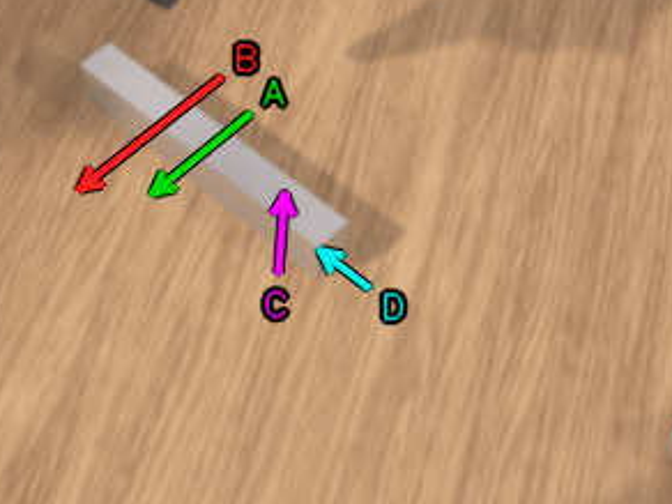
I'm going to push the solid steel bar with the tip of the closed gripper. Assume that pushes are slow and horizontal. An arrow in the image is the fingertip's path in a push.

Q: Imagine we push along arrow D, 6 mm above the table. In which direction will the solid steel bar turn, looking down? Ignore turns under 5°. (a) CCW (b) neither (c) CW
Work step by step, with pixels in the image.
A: The push goes from (367, 287) to (321, 251).
In the image, it goes mostly left.
The center of mass is at (209, 156). Projected to the push's height, it's at (210, 165).
The push's line passes through the center of mass.
Pushing left, through the center of mass, slides it with almost no turn.
Answer: b
